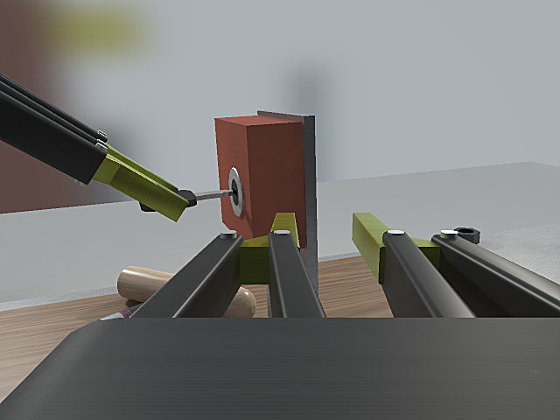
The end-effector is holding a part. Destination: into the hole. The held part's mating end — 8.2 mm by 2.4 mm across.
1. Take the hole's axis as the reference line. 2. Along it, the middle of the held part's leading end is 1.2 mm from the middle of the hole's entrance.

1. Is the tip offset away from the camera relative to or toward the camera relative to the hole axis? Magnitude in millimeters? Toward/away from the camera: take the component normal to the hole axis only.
Hard to tell from this view: probably between 7.0 mm toward and 3.0 mm away. A closer look or another angle would help.

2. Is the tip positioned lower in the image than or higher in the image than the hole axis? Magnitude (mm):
0.0 mm

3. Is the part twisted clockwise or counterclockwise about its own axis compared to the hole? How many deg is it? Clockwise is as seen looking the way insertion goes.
Can't tell exactly from this view: probably between 17.0° clockwise and 14.0° counterclockwise. A closer look or another angle would help.
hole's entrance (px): (235, 192)
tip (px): (232, 192)
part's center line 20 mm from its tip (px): (194, 197)
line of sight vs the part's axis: 76.7°
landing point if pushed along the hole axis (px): (235, 192)
